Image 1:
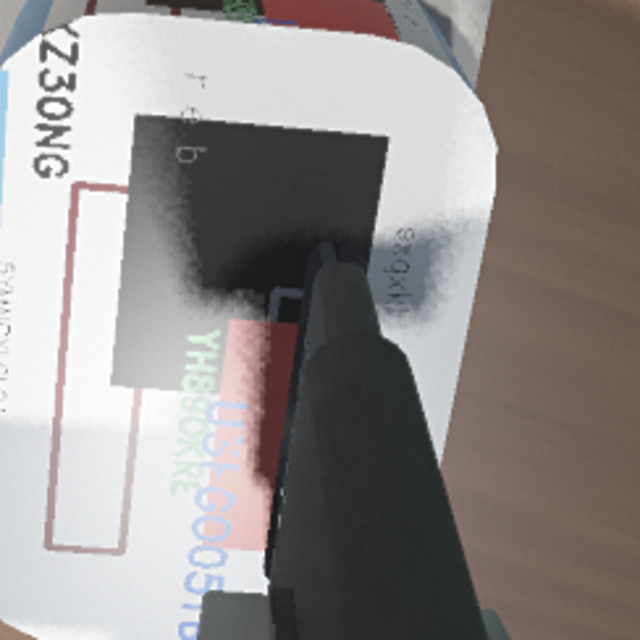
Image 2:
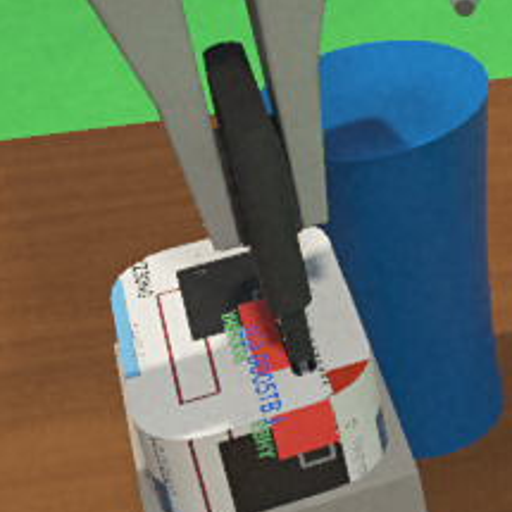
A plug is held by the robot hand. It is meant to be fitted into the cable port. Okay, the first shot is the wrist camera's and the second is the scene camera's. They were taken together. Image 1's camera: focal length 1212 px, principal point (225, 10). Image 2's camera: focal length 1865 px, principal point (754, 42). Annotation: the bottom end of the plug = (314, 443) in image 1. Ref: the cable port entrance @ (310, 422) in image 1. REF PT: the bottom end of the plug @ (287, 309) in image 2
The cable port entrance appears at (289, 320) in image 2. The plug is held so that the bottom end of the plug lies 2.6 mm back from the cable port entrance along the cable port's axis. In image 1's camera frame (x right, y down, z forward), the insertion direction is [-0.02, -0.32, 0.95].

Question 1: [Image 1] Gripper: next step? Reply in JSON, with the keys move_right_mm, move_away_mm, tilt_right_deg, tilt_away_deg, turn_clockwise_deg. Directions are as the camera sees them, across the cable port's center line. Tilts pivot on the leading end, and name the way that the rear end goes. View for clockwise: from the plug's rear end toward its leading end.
{"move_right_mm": -0.1, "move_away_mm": 0.0, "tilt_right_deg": 0, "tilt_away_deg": 0, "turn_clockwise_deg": 0}
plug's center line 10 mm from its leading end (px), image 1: (328, 533)
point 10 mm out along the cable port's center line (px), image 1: (322, 507)
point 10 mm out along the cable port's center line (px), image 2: (278, 275)
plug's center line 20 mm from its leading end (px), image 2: (265, 216)
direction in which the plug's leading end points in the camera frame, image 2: [0.07, 0.87, 0.48]
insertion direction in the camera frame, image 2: [0.07, 0.88, 0.48]
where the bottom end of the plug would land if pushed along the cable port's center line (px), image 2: (289, 320)
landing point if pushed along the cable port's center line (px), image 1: (311, 422)
